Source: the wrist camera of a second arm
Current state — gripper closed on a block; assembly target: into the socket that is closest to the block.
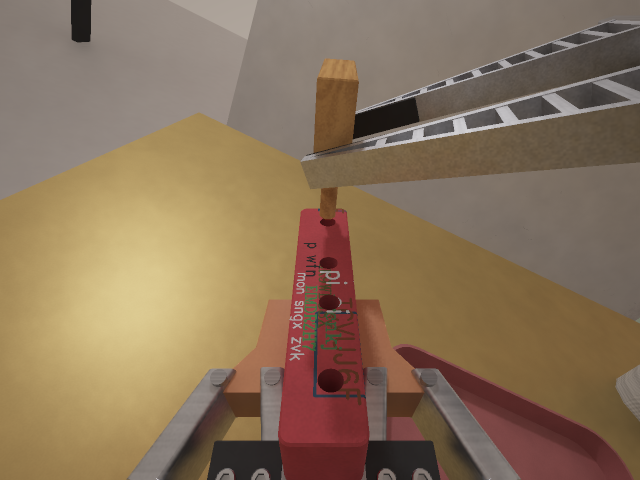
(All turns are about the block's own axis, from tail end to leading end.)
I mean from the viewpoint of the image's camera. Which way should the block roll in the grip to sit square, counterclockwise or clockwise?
clockwise
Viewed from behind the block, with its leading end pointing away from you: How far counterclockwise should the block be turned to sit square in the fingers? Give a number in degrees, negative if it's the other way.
-12
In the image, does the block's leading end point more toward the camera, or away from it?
away
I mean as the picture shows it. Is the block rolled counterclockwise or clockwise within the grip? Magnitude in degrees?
12° counterclockwise
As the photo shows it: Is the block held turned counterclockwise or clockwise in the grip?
counterclockwise
